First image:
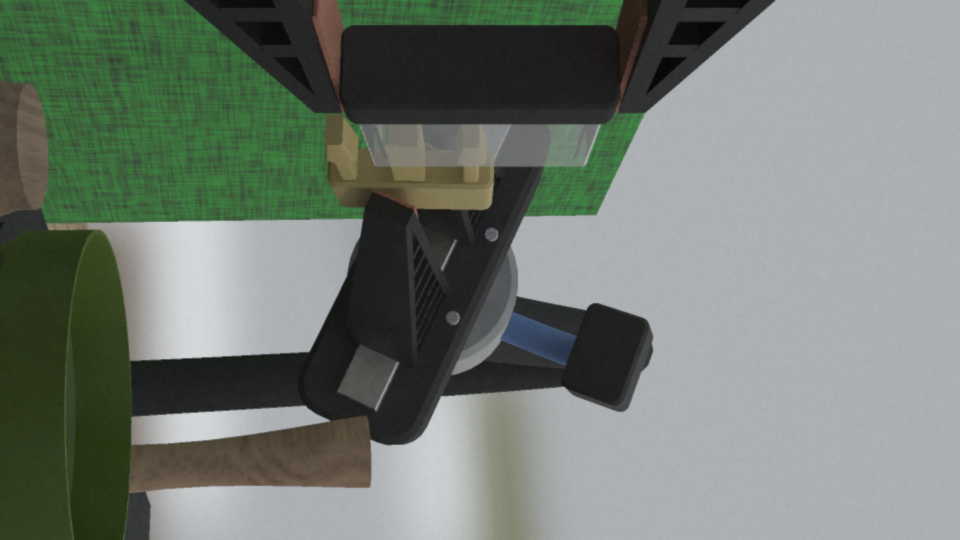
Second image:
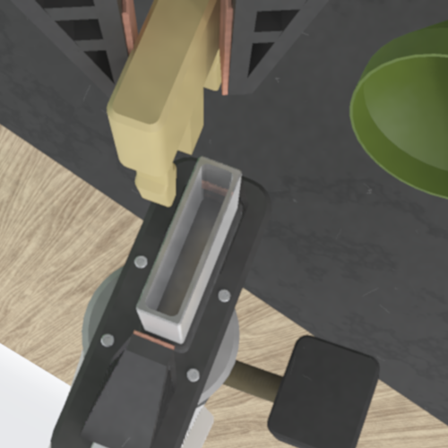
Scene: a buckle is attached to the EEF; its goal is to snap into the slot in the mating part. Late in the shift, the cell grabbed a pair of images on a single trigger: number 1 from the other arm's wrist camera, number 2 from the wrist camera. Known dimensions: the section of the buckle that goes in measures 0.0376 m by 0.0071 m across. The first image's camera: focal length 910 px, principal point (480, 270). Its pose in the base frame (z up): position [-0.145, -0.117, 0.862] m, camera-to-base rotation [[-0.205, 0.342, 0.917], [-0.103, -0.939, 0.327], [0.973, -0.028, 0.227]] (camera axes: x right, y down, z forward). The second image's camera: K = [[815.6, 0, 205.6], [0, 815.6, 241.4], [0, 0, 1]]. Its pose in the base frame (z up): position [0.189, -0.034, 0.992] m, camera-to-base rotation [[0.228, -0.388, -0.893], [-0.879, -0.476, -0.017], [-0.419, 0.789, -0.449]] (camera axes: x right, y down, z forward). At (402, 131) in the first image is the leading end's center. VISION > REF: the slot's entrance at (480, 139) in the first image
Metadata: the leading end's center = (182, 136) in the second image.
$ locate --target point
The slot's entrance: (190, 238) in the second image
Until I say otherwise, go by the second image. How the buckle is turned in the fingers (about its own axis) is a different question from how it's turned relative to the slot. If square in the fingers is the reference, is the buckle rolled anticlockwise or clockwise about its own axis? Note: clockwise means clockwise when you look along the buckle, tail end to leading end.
clockwise

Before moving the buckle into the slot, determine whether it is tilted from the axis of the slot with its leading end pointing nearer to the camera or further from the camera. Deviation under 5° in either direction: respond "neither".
neither

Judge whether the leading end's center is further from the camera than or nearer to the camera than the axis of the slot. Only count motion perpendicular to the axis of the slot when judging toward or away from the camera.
further

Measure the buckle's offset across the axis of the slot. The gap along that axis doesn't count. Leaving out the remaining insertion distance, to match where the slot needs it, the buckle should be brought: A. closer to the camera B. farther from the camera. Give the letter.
A

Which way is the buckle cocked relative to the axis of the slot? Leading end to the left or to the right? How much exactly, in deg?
0°
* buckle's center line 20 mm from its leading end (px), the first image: (408, 159)
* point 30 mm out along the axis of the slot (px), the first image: (480, 182)
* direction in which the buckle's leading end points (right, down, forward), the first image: [0.01, -0.19, -0.98]
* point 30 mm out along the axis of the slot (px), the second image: (187, 197)
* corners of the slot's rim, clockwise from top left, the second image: (203, 161), (235, 173), (176, 318), (142, 305)
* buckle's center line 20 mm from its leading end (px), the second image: (180, 95)
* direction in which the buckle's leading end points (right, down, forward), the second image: [0.00, 0.28, 0.96]
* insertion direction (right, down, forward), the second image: [0.00, 0.27, 0.96]
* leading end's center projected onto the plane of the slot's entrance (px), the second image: (184, 164)
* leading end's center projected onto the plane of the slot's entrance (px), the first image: (395, 100)
